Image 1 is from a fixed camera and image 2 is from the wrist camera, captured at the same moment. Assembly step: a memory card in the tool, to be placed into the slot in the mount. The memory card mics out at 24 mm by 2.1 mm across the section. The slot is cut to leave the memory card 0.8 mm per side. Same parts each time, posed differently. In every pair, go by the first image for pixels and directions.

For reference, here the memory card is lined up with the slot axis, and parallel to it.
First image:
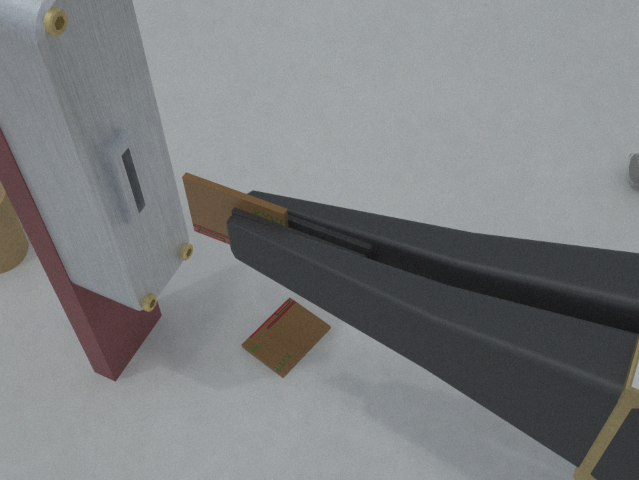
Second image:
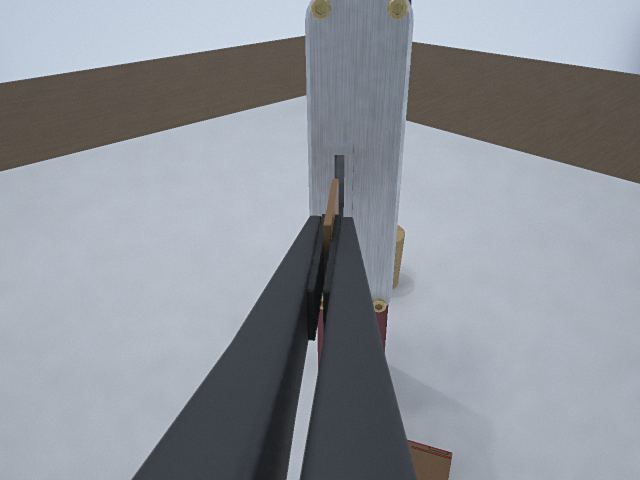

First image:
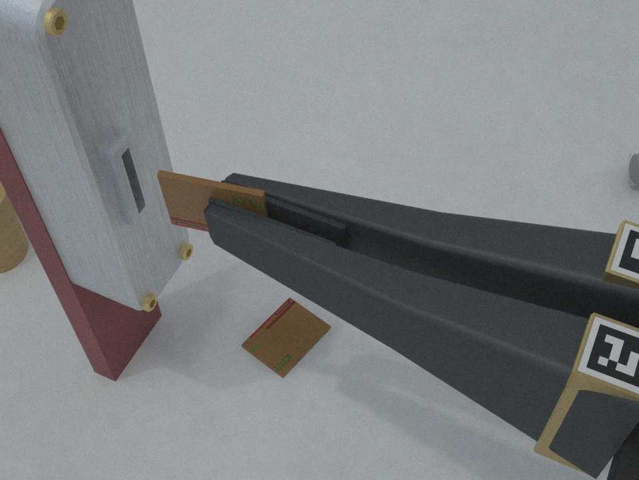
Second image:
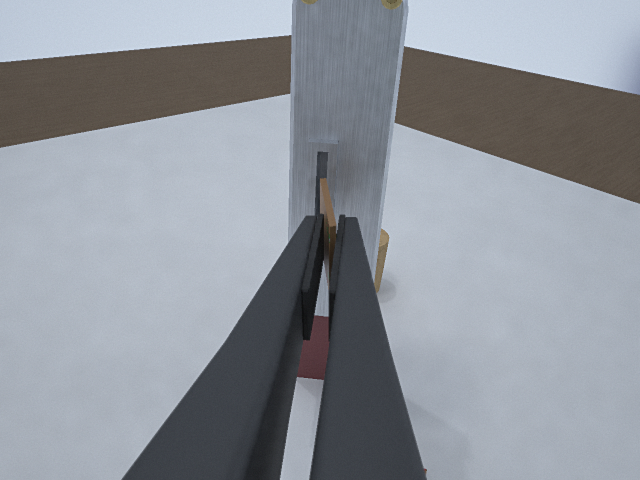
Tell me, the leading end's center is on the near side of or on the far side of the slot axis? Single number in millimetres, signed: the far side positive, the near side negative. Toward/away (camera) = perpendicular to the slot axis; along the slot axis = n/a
5
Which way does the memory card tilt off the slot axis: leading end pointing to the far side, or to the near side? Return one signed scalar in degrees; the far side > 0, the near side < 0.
-6
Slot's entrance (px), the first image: (134, 181)
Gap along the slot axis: 9 mm

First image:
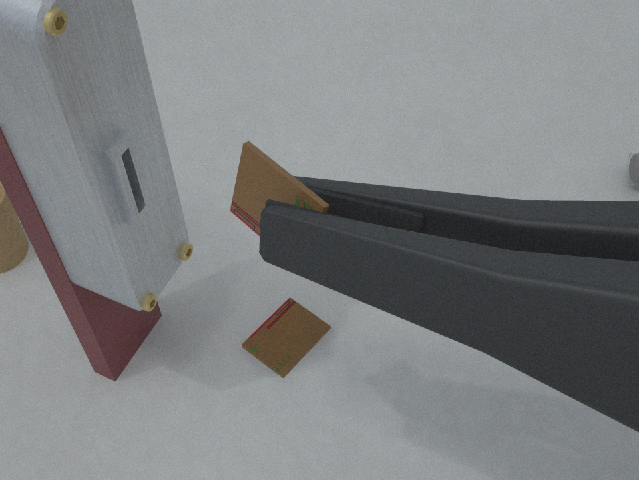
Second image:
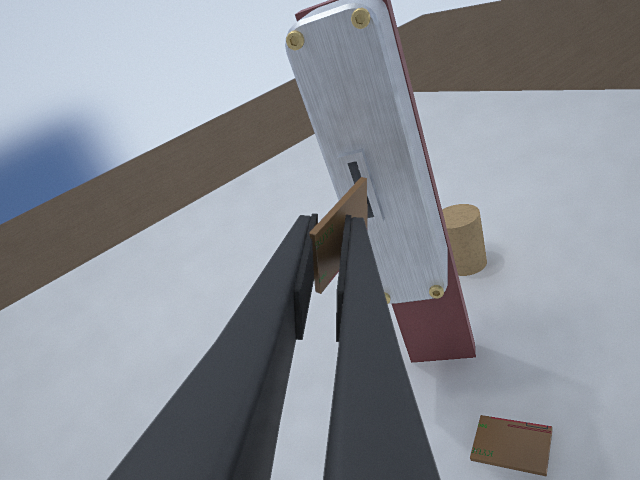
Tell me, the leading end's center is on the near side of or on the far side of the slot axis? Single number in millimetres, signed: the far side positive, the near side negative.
-2
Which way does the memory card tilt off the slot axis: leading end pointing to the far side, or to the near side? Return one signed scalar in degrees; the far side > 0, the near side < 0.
11
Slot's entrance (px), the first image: (134, 181)
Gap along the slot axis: 32 mm

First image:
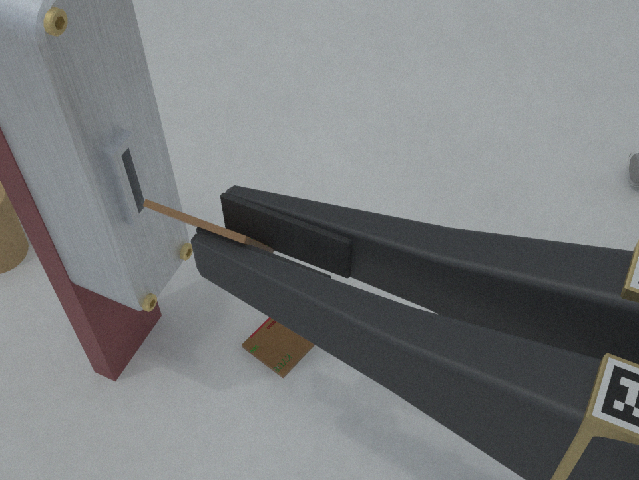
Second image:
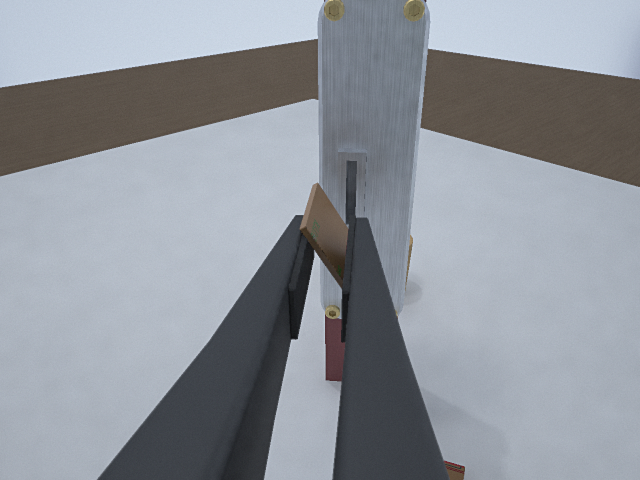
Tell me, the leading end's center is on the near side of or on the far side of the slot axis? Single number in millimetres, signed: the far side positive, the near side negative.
-2
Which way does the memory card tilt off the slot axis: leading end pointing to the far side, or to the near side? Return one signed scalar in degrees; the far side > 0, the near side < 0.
1
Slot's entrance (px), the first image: (134, 181)
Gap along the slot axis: 13 mm
